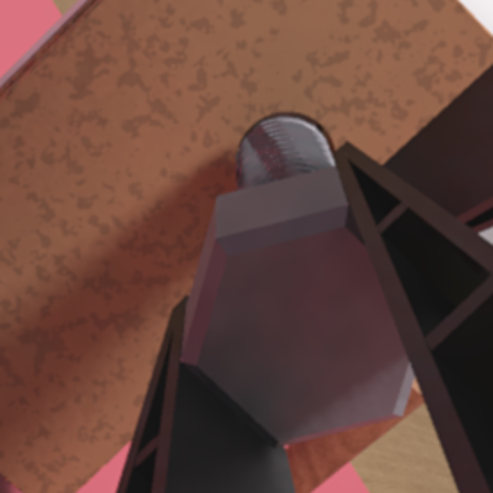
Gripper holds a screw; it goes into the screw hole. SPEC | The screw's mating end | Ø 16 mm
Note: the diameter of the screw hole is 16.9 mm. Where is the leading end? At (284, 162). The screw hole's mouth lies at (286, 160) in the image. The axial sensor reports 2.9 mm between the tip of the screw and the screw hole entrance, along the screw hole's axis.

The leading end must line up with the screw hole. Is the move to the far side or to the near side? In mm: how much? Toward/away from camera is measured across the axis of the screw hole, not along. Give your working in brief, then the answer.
Leading end at (284, 162), screw hole at (286, 160)
Gap along the axis ≈ 2.9 mm
Pushed straight in, it lands at (282, 156)
Its miss has a component of 4.6 px to the near side
Scale that way ≈ 5.74 px/mm
Offset = 4.6 / 5.74 = 0.8 mm
=> 0.8 mm to the far side

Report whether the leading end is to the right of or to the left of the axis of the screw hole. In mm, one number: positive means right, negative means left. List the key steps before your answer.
Leading end at (284, 162), screw hole at (286, 160)
Gap along the axis ≈ 2.9 mm
Pushed straight in, it lands at (282, 156)
Its miss has a component of 2.5 px left
Scale that way ≈ 6.0 px/mm
Offset = 2.5 / 6.0 = 0.4 mm
=> -0.4

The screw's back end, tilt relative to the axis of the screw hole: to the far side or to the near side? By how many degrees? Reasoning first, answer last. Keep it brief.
Leading end at (284, 162)
50 mm back along its center line: (306, 301)
If it were straight, that would be at (329, 304)
The difference has a component of 9.9 px to the near side
At about 8.19 px/mm, that's 9.9 / 8.19 = 1.2 mm
Its back end leans asin(1.2 / 50) = 1° that way, so its leading end points to the far side
=> 1° to the near side

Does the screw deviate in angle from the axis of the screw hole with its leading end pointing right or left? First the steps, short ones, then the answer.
Leading end at (284, 162)
50 mm back along its center line: (306, 301)
If it were straight, that would be at (329, 304)
The difference has a component of 21.2 px left
At about 8.81 px/mm, that's 21.2 / 8.81 = 2.4 mm
Its back end leans asin(2.4 / 50) = 3° that way, so its leading end points right
=> Right

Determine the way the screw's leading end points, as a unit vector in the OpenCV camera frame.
[-0.02, -0.15, 0.99]

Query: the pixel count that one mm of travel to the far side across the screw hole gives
5.7

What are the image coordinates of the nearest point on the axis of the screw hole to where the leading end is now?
(287, 166)

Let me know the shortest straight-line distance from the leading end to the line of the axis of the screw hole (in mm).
0.9
